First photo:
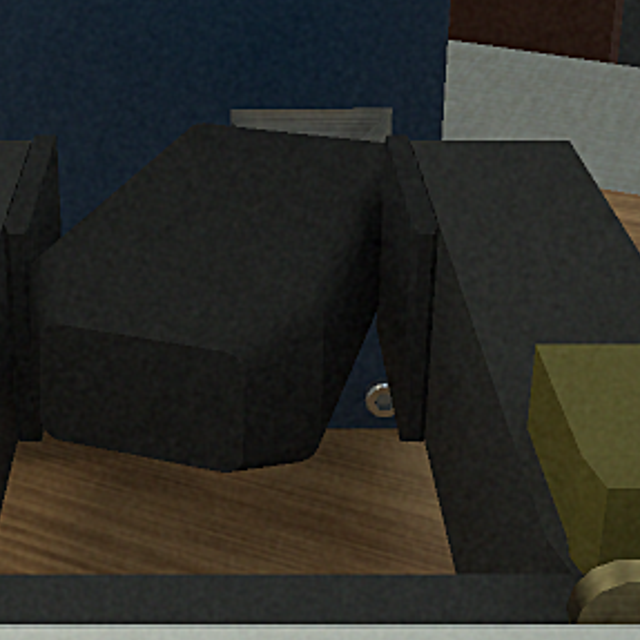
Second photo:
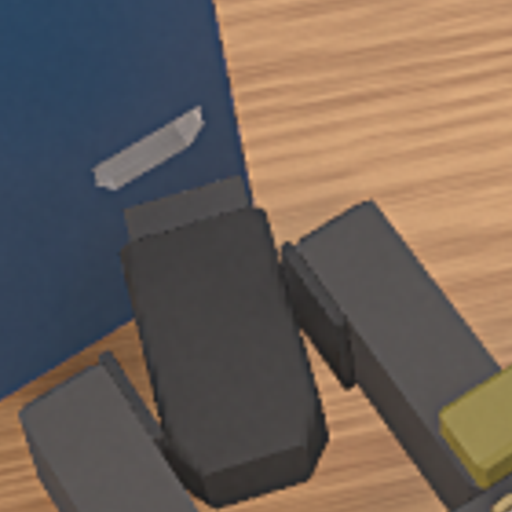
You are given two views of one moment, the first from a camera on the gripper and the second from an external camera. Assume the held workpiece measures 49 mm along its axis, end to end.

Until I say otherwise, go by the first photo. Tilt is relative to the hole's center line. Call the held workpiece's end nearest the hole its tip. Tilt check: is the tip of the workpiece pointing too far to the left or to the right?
right
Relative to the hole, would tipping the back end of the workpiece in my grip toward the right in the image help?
Yes
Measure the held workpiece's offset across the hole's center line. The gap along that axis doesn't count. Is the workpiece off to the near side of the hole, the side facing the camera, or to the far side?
near
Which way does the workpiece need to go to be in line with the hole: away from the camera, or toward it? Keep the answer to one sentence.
It needs to go away from the camera.
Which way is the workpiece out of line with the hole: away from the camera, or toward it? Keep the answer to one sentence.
It is out of line toward the camera.
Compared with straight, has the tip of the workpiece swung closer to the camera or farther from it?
farther
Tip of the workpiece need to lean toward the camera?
Yes
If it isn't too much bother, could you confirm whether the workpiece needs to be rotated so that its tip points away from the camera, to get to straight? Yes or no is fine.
No
